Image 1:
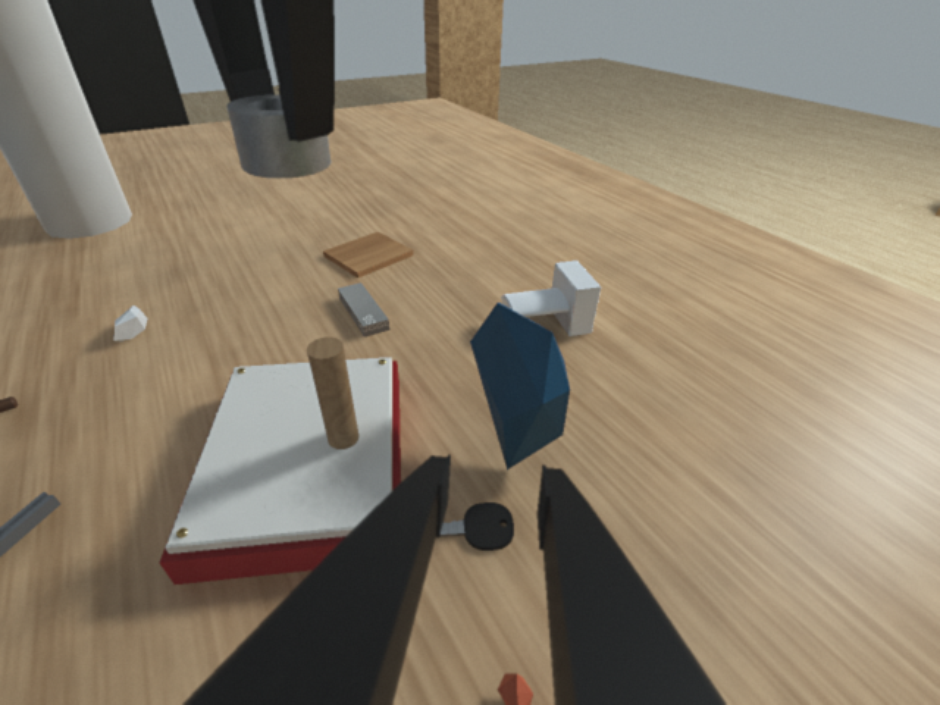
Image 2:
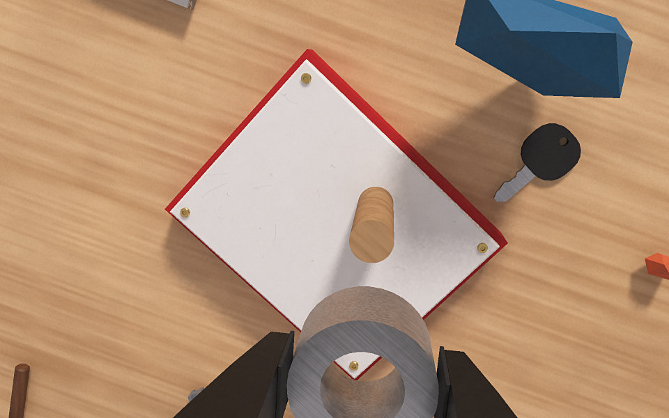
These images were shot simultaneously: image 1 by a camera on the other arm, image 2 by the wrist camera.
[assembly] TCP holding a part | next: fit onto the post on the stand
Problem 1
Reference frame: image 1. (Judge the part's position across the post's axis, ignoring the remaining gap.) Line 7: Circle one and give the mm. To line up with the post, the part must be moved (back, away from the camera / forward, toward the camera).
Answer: Back, away from the camera, 1.2 mm

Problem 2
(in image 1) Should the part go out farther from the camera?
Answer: Yes

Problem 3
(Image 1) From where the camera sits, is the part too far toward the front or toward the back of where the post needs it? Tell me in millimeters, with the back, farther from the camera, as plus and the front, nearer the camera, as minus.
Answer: -1.2 mm
